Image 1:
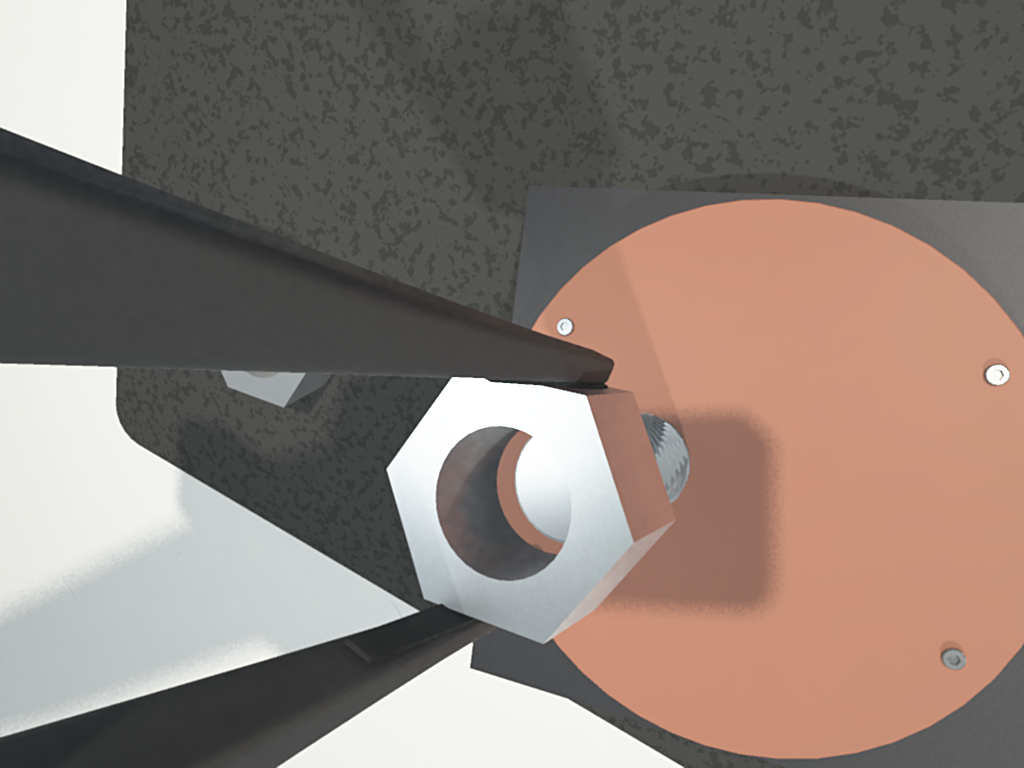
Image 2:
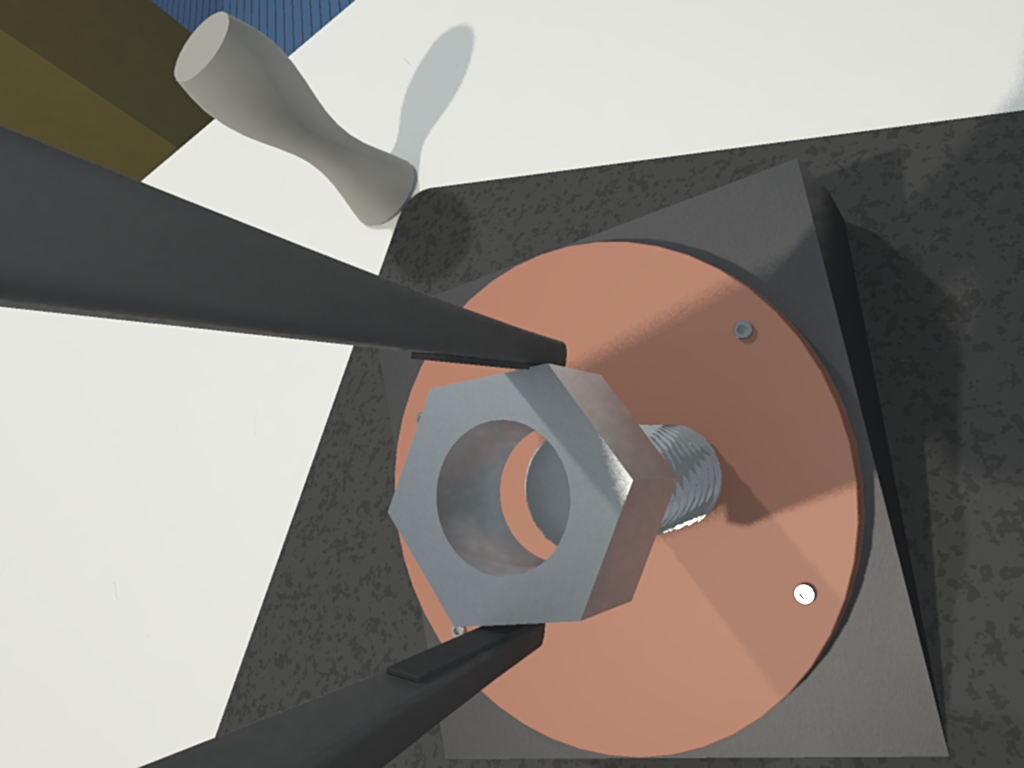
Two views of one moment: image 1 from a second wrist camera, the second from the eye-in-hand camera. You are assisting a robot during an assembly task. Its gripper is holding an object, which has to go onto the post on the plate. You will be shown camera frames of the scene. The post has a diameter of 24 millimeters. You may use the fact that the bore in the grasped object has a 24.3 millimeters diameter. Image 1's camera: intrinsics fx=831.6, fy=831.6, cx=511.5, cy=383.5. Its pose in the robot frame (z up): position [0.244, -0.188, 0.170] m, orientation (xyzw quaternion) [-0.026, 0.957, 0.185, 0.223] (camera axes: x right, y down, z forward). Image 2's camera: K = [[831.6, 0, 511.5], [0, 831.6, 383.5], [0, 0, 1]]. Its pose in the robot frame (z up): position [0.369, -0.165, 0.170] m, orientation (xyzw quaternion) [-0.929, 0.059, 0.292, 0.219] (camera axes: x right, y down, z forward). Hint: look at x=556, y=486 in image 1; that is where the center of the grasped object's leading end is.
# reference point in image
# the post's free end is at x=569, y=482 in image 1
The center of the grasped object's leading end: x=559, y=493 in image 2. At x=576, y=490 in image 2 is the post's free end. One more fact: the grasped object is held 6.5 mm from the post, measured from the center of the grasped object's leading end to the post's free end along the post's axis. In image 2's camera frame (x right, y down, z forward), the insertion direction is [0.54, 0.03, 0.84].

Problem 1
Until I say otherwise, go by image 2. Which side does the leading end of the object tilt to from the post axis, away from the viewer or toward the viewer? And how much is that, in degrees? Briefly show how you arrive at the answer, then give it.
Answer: If it were straight, the object would be seen about 30° from end-on
It's seen about 27° from end-on
Its back end leans 30 - 27 = 3° toward the viewer, so its leading end points away from the viewer
So: away, 3°
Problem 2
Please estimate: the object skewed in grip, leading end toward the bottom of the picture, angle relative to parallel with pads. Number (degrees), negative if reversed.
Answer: 3
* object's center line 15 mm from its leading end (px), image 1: x=516, y=498
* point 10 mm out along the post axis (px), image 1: x=549, y=488
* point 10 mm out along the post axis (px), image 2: x=548, y=494
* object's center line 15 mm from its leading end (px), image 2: x=517, y=496
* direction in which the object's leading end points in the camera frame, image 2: [0.50, 0.08, 0.86]
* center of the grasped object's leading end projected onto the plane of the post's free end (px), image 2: x=576, y=490
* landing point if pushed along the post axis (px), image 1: x=569, y=482
